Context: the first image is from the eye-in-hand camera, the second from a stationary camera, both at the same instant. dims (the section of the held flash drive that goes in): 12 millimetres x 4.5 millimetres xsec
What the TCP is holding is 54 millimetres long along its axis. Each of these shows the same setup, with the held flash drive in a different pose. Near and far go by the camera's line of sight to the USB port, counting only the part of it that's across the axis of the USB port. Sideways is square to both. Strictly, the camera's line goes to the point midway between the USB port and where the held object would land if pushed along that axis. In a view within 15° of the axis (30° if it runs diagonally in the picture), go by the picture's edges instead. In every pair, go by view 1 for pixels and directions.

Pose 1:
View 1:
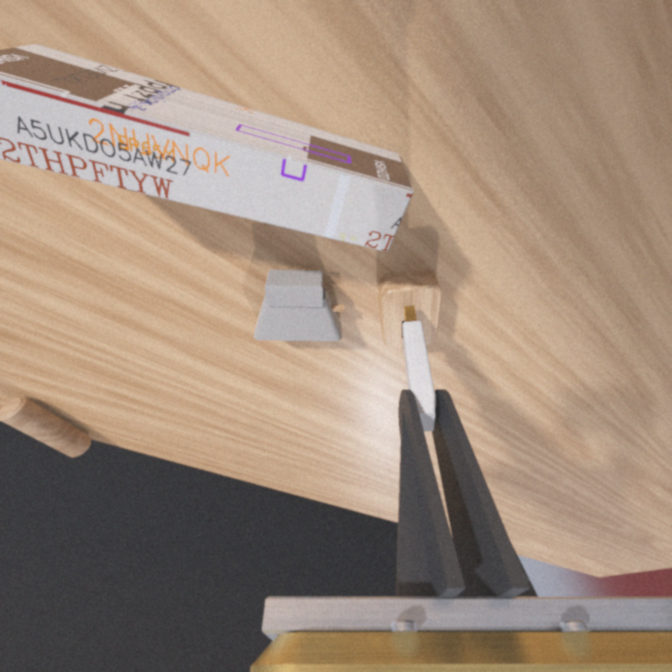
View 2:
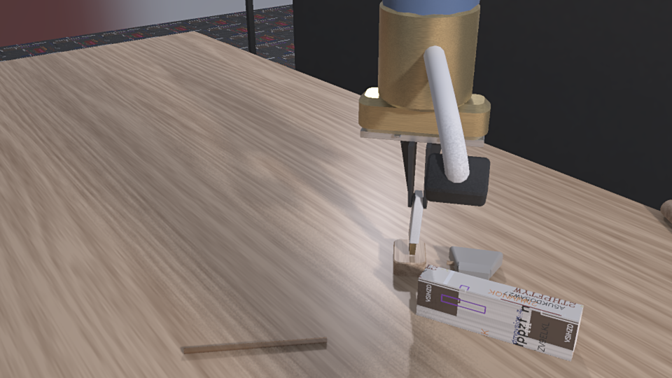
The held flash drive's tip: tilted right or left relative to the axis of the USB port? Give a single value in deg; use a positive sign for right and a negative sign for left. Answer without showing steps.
3
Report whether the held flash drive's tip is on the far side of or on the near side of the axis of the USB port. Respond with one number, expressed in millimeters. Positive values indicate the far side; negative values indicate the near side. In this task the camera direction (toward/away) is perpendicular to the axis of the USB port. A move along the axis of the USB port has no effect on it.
-12.6
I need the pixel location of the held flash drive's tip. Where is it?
[409, 315]
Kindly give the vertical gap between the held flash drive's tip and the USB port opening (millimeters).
4.1

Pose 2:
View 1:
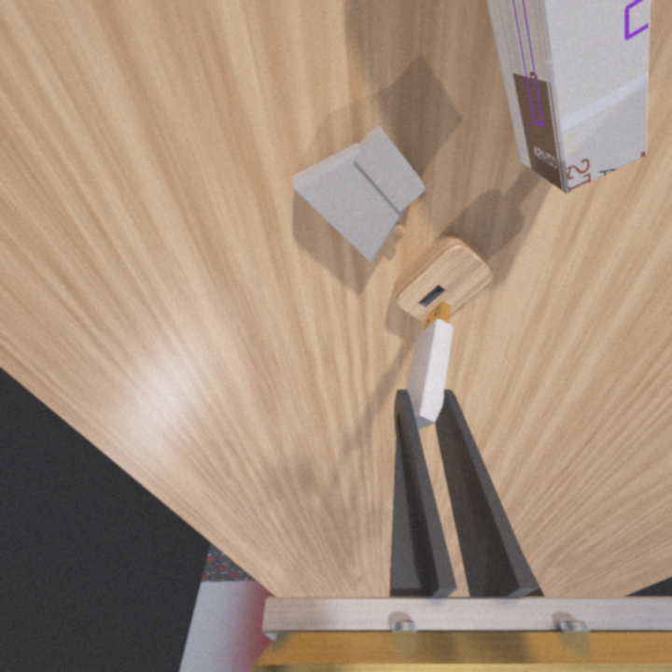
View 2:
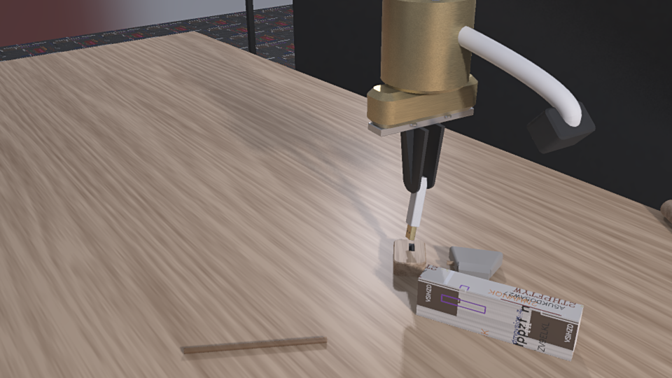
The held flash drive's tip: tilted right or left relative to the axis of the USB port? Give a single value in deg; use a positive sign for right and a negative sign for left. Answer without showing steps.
21
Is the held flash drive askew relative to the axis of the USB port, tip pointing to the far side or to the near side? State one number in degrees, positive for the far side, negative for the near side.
-2
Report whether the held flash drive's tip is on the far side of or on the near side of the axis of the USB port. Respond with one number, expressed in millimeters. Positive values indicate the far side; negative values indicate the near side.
1.9
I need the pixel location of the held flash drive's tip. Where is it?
[438, 310]
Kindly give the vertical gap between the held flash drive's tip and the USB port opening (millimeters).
8.2

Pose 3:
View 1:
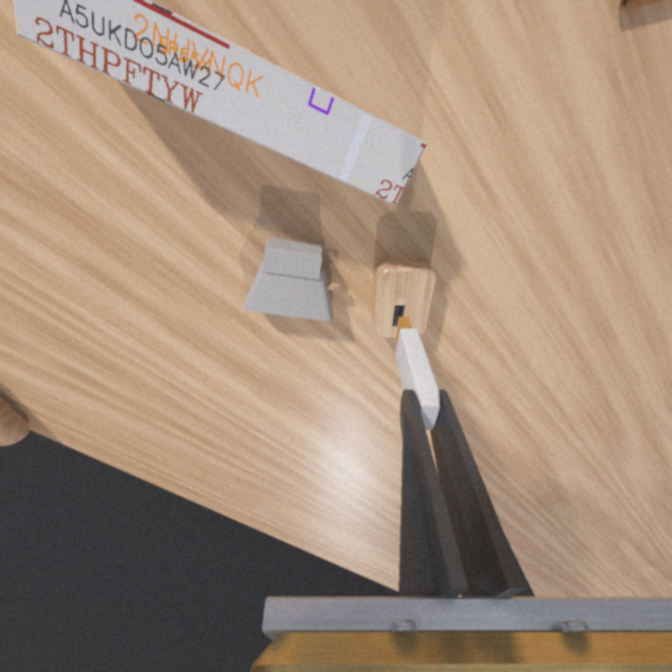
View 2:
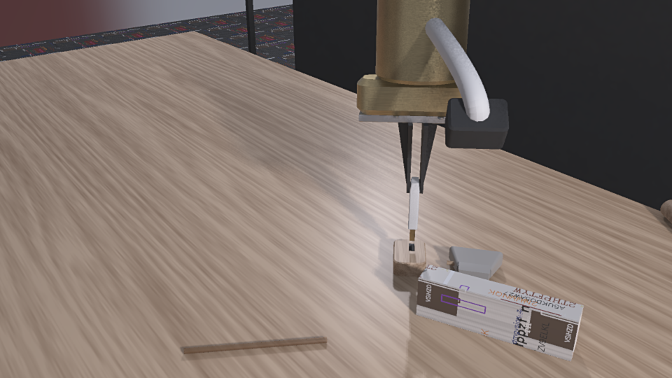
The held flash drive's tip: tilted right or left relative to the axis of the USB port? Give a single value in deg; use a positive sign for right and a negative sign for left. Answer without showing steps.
0
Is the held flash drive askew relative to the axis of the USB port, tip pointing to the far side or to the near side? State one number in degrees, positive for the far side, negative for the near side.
0
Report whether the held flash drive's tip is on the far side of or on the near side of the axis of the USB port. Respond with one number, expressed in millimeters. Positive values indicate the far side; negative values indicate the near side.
0.1
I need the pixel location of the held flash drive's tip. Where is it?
[401, 327]
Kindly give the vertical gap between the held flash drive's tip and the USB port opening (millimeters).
9.6

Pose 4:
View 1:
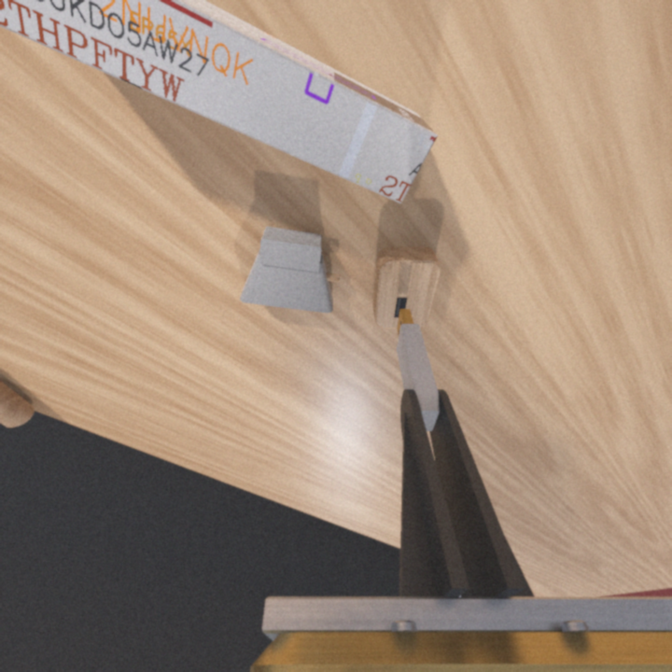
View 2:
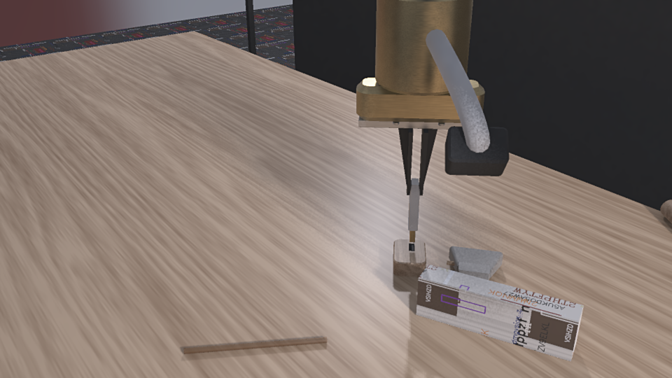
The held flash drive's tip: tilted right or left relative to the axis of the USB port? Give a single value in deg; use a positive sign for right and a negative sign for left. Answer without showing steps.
0
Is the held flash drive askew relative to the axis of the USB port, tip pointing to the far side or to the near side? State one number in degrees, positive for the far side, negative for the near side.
0
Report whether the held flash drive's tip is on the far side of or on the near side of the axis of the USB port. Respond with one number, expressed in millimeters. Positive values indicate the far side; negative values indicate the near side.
0.0
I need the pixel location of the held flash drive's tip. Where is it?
[403, 319]
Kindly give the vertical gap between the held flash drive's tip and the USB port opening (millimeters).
8.4
